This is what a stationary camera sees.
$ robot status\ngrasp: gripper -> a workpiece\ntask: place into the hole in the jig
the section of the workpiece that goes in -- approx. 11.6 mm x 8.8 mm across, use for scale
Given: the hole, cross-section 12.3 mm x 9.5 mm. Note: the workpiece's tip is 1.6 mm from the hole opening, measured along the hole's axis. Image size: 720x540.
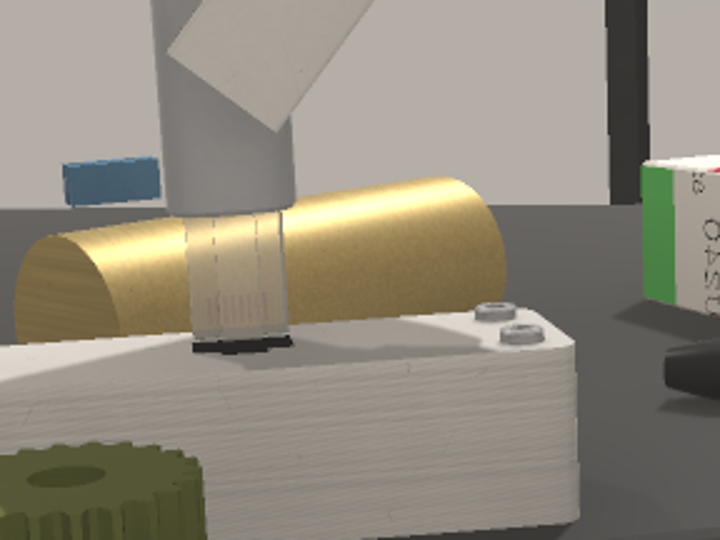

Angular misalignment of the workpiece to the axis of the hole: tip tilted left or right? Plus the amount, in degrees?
0°
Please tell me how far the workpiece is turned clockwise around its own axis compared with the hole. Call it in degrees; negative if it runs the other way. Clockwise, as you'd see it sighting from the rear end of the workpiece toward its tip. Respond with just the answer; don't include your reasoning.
0
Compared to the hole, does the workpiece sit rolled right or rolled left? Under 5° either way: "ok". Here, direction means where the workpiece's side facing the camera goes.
ok
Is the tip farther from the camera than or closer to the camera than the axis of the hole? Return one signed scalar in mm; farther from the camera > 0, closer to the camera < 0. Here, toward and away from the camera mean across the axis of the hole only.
0
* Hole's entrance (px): (242, 344)
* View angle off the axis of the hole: 79°
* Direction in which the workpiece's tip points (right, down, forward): [0.07, 0.98, 0.19]
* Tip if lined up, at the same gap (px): (241, 331)
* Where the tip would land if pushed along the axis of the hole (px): (241, 344)
